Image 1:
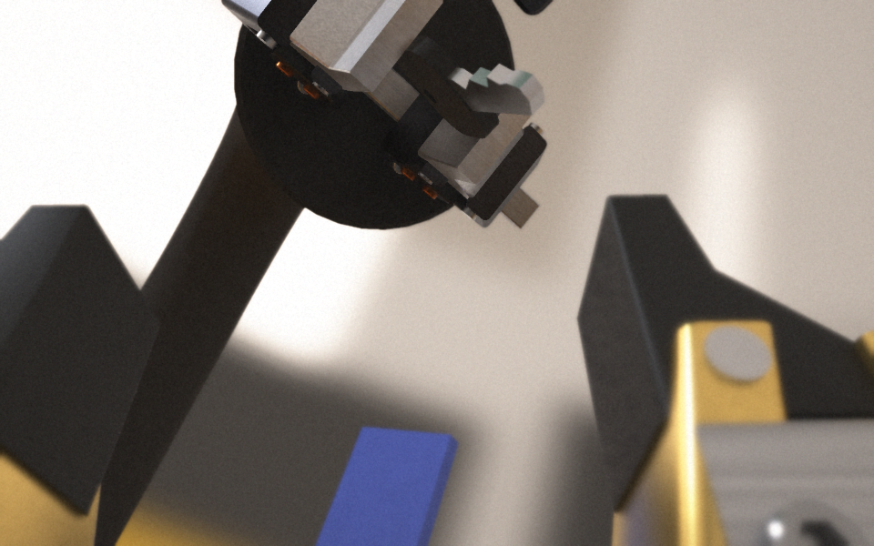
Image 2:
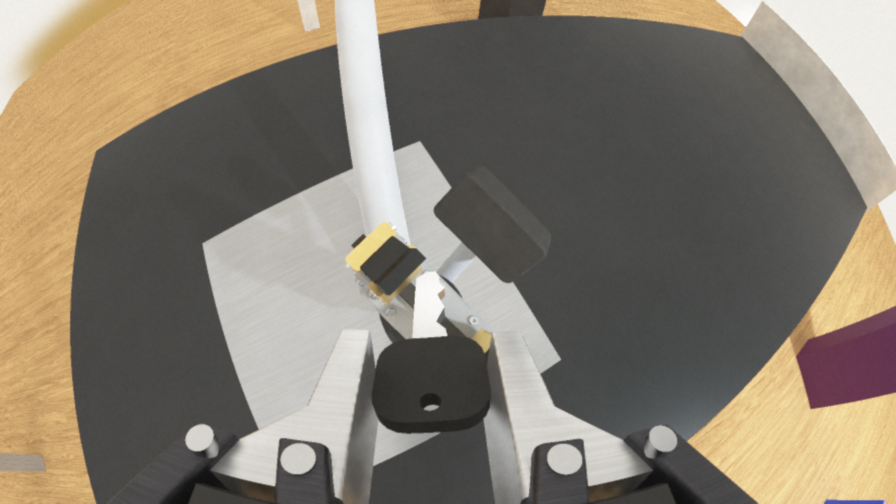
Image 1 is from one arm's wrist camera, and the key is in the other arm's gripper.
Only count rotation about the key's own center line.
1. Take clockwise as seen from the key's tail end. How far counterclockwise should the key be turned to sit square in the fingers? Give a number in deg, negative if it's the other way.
-6
